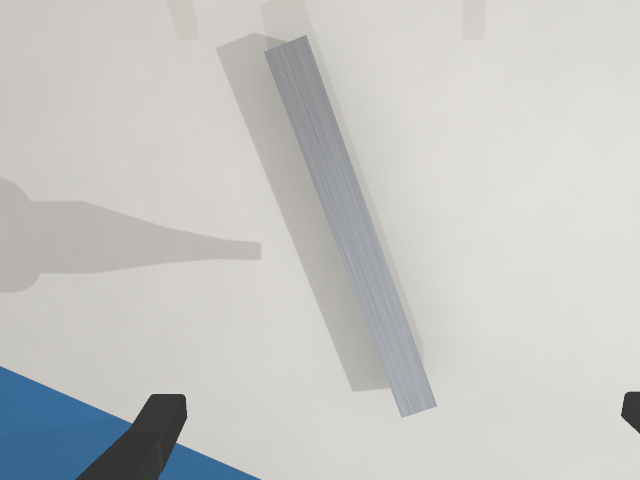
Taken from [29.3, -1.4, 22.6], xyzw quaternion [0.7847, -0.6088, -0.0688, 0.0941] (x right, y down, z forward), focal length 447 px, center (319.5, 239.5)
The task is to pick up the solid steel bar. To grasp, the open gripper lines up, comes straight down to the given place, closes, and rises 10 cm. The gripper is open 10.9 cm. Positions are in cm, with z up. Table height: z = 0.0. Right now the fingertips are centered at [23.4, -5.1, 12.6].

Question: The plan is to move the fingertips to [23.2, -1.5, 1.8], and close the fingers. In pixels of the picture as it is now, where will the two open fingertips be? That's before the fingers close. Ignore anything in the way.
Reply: [176, 260] and [402, 259]

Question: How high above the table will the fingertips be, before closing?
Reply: 1.8 cm

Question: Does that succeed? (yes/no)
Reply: yes

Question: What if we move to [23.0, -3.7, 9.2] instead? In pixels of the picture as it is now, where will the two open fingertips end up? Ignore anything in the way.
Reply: [171, 344] and [505, 343]
